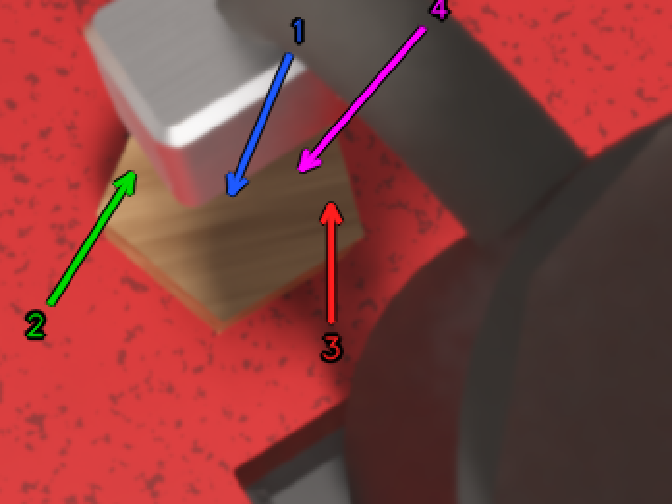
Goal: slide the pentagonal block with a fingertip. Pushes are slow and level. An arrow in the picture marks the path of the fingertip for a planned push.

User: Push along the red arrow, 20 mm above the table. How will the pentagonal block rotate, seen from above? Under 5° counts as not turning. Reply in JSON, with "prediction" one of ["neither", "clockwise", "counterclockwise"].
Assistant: {"prediction": "counterclockwise"}

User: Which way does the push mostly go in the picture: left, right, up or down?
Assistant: up

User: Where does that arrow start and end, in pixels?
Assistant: From (331, 321) to (331, 205)
